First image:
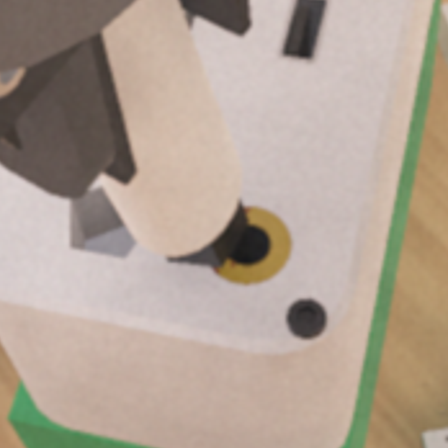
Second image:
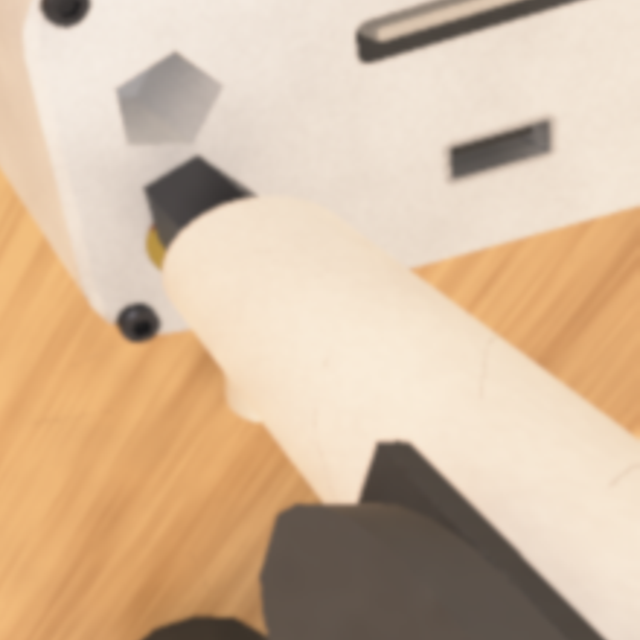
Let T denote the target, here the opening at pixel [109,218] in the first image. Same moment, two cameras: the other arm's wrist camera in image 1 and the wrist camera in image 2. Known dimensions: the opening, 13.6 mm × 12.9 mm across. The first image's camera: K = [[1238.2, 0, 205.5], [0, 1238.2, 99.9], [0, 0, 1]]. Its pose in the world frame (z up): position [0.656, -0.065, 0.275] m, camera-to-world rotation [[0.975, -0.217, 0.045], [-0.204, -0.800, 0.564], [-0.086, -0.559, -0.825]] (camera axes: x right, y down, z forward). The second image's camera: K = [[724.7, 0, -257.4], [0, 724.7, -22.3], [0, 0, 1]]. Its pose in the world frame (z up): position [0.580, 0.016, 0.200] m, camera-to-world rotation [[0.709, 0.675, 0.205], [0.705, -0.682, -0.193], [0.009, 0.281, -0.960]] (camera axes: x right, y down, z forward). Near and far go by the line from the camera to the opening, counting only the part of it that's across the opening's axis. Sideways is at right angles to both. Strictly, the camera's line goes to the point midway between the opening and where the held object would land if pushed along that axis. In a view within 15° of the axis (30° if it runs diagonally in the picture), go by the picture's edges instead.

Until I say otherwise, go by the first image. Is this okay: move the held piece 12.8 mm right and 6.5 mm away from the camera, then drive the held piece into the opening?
No. That move goes the wrong way. Tilt the held piece's rear end 7.4° right, pivoting on its tip. Move the held piece 12.8 mm left and 6.5 mm away from the camera. Then push it straight in.
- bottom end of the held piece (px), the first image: [204, 231]
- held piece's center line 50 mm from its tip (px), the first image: [108, 36]
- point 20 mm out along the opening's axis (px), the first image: [86, 146]
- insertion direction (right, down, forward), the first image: [0.09, 0.56, 0.82]
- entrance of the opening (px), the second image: [166, 103]
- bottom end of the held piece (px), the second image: [191, 201]
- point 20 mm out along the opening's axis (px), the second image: [282, 193]
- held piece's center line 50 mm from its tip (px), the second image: [602, 605]
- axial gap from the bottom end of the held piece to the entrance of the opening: 0.9 mm
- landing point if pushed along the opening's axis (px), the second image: [187, 197]
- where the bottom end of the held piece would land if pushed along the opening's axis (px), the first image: [204, 234]

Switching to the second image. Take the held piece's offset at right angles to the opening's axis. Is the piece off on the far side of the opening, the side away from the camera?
Yes
